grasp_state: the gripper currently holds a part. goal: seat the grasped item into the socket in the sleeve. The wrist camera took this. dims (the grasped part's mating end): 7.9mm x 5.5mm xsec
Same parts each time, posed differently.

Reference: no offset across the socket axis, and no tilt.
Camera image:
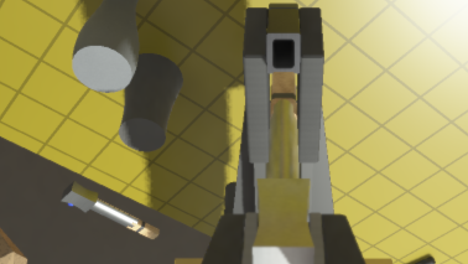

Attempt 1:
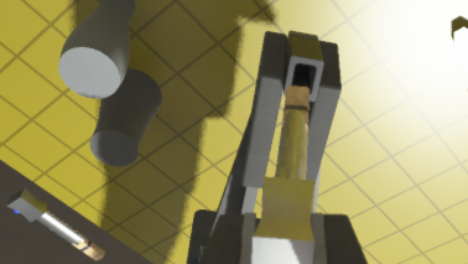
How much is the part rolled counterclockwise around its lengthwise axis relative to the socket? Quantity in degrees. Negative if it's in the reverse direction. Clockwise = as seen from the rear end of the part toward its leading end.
7

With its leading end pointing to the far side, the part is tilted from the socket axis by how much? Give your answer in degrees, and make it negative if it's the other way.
0

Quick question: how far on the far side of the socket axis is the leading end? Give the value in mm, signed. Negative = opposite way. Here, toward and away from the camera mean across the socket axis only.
0.0

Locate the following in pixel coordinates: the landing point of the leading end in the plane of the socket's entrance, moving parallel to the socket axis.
x=295, y=80

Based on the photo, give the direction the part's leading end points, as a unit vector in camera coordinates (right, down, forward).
[0.05, -0.54, 0.84]

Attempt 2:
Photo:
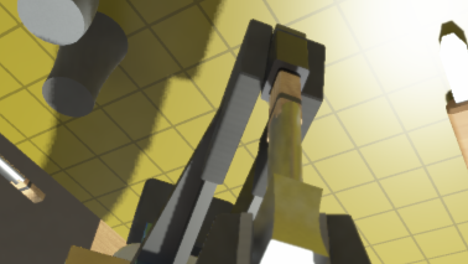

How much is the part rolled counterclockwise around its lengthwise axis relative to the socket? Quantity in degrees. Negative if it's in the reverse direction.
0

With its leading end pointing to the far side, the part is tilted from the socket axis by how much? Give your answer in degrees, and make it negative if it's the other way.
0

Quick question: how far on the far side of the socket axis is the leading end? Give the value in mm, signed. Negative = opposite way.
-0.1

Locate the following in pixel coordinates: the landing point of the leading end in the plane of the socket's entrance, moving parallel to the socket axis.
x=284, y=84

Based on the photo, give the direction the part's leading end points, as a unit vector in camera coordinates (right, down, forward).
[0.00, -0.59, 0.80]

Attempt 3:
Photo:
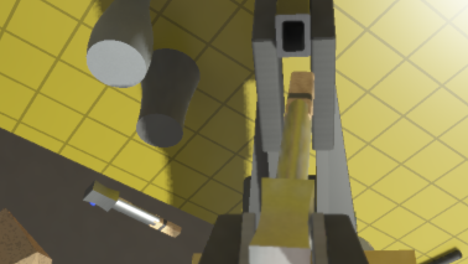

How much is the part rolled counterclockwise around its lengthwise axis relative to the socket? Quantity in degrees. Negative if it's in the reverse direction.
-2

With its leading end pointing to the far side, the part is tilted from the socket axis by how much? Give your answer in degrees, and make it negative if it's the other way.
0

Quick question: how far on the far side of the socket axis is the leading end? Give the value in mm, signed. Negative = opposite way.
5.5

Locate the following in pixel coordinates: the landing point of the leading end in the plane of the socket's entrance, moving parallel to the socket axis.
x=302, y=57

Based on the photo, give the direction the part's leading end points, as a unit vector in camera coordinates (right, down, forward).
[0.07, -0.60, 0.80]

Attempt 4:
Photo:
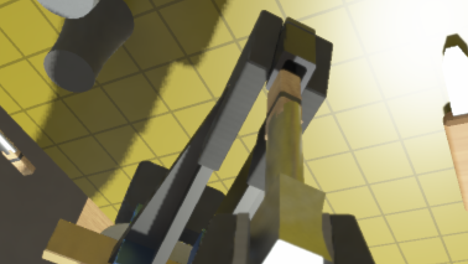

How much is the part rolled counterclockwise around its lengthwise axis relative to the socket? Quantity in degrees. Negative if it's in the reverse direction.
-2

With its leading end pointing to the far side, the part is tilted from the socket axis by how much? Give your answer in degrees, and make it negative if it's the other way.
0

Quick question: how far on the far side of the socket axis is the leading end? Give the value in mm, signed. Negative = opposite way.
0.5

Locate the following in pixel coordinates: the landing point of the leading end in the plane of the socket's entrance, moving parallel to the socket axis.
x=284, y=78

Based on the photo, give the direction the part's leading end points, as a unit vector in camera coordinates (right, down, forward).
[0.00, -0.60, 0.80]

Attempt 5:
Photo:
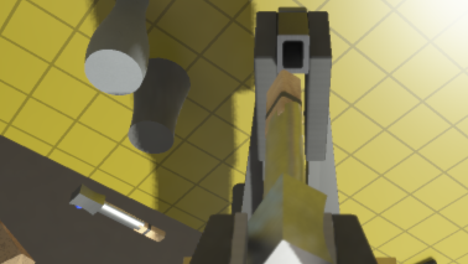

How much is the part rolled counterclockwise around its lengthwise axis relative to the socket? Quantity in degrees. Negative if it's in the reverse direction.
-31

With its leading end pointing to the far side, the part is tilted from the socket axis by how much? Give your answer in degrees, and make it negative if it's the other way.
-1

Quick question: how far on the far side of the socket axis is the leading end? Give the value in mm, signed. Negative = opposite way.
-2.6

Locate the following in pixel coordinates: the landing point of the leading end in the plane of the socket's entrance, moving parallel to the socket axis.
x=283, y=45

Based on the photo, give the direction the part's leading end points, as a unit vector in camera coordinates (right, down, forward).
[0.00, -0.60, 0.80]

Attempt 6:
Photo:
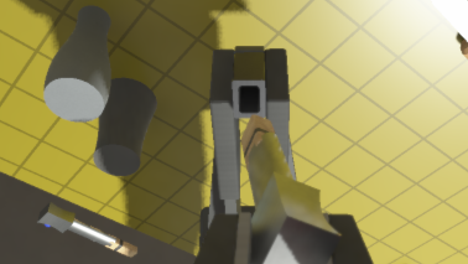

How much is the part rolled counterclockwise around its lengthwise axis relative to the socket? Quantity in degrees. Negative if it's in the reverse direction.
-26

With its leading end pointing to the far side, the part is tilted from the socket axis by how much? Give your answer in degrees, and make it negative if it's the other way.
12

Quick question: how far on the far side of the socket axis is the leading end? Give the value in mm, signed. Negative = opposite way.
-0.1

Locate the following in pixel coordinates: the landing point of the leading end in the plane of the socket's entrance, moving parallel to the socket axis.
x=256, y=99

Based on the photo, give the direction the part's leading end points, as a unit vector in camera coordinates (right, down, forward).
[-0.12, -0.42, 0.90]

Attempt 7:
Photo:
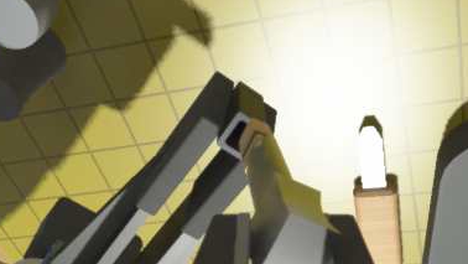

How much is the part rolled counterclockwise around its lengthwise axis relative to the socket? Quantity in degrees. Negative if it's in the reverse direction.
8

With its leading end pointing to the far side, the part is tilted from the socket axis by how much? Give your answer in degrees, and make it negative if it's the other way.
8

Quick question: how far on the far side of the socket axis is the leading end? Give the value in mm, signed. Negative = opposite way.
-4.0

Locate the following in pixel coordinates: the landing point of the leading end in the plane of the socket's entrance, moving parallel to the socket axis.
x=253, y=122

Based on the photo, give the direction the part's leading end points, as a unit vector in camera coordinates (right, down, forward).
[-0.13, -0.40, 0.91]
